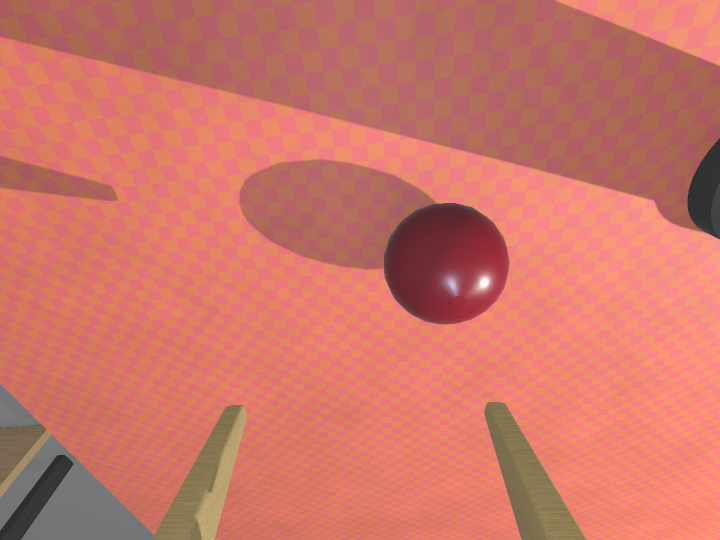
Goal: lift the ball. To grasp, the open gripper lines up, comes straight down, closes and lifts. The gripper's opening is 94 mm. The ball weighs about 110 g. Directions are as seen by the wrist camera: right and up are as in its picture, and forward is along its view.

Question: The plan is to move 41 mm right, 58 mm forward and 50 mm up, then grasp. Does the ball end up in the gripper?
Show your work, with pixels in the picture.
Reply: Open fingertips: (352, 279) and (519, 277)
Their height above the table: 44 mm
Way in: clear.
The fingers overlap it by 25 mm from their tips.
Width at the pads: 66 mm
Once gripped, the pads press on it about 10° from head-on.
Weight: about 110 g
Center of mass: (443, 263), 4 mm horizontally from the middle of where it's gripped
The pads can hold that.
Answer: Yes.

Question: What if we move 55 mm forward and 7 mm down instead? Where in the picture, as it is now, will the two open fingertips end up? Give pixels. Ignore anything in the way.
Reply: (278, 383) and (448, 381)

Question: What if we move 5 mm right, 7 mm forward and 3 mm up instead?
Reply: (264, 396) and (491, 393)

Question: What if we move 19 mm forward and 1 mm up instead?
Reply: (259, 392) and (469, 389)

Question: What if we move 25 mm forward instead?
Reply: (263, 388) and (465, 386)

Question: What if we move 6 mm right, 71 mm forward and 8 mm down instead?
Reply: (295, 375) and (451, 373)

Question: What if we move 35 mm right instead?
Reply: (335, 410) and (576, 407)

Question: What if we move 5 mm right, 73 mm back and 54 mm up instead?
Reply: (134, 274) and (669, 266)

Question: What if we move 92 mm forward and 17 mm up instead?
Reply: (292, 327) and (433, 325)
